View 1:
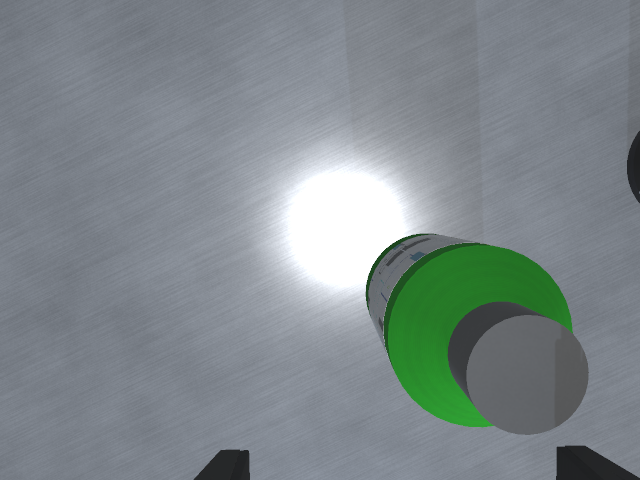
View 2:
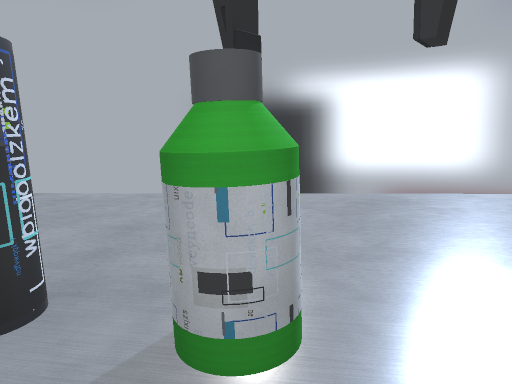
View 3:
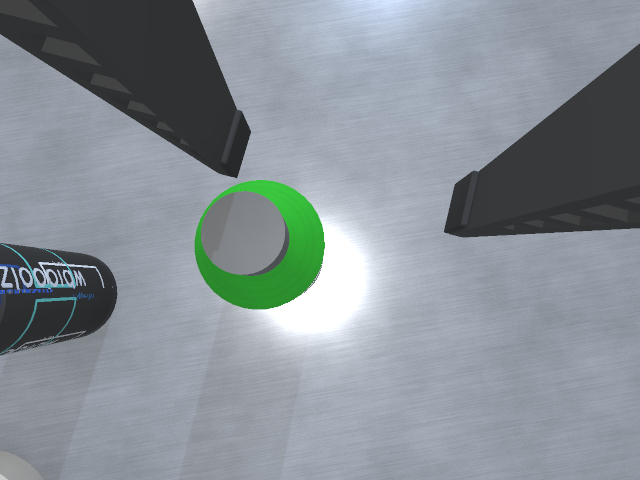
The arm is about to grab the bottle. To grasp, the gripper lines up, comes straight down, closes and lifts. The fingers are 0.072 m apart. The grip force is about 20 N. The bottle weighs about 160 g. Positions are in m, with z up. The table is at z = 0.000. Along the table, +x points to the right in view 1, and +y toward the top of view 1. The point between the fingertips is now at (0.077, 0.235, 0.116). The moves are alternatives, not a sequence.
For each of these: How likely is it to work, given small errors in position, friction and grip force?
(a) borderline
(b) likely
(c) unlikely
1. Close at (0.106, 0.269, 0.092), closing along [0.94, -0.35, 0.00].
b
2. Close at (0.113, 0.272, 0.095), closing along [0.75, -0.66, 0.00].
a
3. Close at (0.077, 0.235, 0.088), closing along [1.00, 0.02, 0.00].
c
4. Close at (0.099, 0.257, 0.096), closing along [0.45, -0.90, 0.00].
b
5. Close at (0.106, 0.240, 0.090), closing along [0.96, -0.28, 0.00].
c
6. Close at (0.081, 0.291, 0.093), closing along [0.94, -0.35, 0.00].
c
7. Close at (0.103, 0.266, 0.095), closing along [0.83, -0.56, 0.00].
b
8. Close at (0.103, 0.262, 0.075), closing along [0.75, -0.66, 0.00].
b
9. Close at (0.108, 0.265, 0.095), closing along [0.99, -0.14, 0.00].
b
